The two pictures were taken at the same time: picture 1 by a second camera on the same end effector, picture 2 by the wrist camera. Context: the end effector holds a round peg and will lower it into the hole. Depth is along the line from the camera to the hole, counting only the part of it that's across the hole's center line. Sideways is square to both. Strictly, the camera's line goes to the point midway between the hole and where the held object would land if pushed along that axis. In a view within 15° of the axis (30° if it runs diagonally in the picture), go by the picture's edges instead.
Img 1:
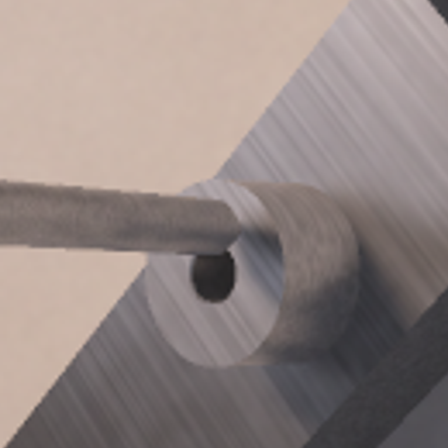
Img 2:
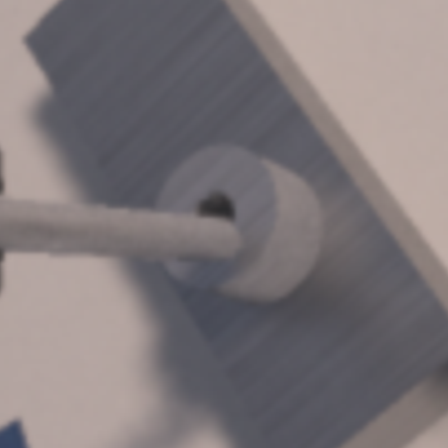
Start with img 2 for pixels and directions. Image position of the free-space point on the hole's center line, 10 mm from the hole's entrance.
x=174, y=198
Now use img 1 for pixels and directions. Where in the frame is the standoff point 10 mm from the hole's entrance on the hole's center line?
x=149, y=273
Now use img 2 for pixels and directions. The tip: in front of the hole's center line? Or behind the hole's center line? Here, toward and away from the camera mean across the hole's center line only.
in front
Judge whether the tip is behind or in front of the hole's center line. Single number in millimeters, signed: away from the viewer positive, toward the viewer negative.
-5.9
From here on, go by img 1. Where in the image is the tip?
x=230, y=228
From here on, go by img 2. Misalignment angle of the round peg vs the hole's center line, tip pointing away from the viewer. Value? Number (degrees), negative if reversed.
4
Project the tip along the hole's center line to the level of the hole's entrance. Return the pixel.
x=238, y=244
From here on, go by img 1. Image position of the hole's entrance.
x=212, y=273
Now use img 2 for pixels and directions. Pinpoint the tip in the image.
x=233, y=241
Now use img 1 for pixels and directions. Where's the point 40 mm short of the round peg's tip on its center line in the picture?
x=3, y=213
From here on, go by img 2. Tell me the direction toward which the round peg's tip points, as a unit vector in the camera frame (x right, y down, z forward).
[0.59, -0.01, 0.81]
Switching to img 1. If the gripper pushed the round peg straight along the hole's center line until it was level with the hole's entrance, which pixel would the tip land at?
x=240, y=228
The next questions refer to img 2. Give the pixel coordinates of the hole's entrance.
x=213, y=215
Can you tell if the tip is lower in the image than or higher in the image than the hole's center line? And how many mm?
lower, 2.2 mm
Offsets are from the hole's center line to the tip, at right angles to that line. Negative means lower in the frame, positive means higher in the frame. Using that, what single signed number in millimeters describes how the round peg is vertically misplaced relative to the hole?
-2.2 mm
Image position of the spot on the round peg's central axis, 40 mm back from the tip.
x=55, y=228
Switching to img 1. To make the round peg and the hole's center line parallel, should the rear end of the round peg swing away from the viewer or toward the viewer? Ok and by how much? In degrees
away, 11 degrees
